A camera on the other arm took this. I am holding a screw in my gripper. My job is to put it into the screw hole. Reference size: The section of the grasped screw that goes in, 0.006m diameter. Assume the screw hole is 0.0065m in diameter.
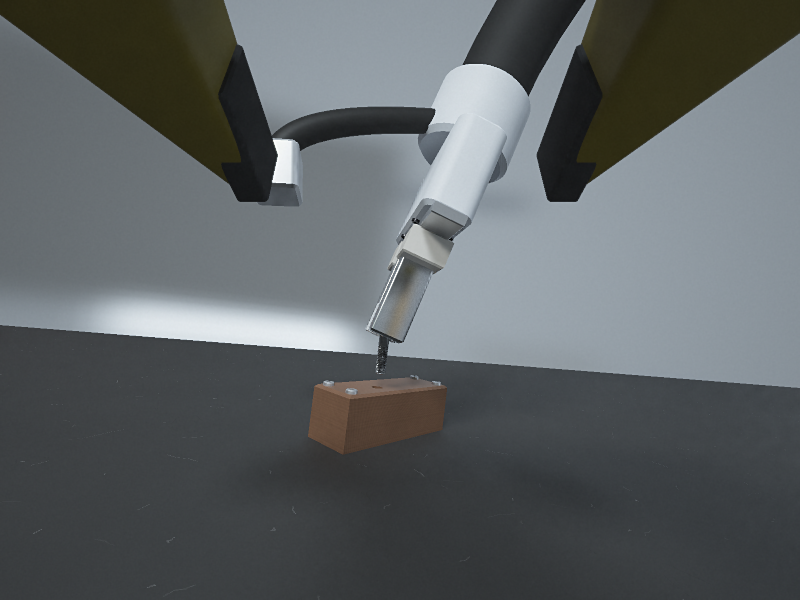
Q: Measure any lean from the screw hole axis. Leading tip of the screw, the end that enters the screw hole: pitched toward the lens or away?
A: Away

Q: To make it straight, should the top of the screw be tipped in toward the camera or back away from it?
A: It should be tipped 12 degrees back away from the camera.
